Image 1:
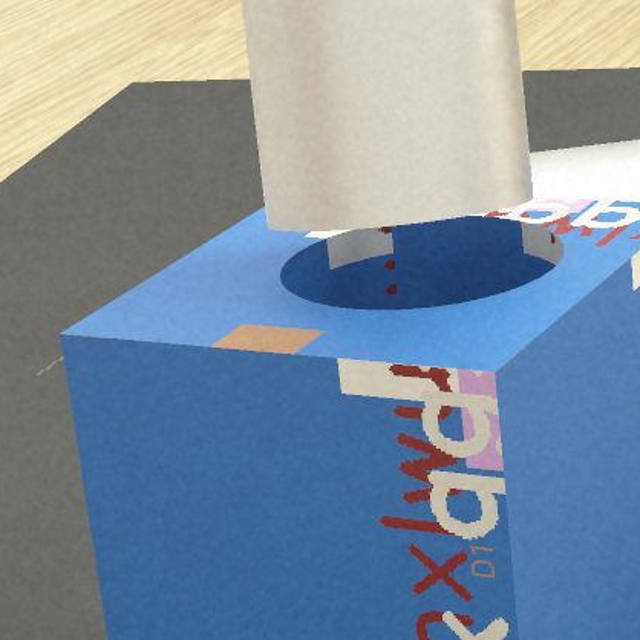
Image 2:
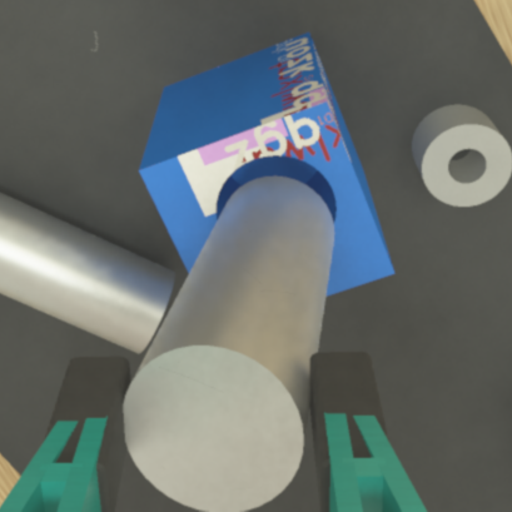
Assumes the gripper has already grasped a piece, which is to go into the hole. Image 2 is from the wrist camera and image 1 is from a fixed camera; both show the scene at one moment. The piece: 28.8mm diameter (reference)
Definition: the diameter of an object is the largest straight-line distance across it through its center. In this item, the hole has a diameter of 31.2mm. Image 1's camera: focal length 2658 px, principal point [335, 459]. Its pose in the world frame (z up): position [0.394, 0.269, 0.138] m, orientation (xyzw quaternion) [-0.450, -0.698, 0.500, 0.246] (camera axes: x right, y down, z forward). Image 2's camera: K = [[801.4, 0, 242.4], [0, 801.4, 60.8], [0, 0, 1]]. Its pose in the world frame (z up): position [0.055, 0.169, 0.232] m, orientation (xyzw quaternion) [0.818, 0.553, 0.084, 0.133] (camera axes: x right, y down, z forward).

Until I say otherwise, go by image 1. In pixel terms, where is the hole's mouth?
[421, 260]
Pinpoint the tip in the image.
[400, 211]
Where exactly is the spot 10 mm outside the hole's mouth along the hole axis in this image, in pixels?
[412, 172]
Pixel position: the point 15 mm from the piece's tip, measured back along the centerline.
[385, 71]
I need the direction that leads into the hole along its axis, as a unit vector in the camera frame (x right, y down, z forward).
[0.11, 0.92, 0.38]
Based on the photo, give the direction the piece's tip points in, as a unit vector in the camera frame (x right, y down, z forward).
[0.11, 0.98, 0.18]
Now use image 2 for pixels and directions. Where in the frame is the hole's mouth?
[276, 210]
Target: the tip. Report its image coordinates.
[277, 230]
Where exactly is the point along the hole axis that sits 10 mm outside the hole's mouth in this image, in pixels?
[277, 230]
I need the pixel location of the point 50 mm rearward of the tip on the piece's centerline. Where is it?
[243, 332]
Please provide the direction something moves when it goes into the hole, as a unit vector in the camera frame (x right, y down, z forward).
[0.01, -0.31, 0.95]
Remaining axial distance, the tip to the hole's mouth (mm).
6.3 mm
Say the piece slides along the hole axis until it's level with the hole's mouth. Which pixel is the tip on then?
[276, 218]
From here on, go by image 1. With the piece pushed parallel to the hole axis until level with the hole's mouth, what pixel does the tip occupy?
[406, 266]
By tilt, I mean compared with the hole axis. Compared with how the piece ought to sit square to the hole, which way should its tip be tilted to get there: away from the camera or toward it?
Away from the camera
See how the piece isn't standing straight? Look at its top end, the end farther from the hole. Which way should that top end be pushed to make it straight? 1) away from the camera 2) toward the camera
2
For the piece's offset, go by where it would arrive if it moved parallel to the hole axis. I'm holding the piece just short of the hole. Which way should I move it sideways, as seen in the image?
Right.
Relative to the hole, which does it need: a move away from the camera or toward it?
away
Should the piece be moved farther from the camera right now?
Yes
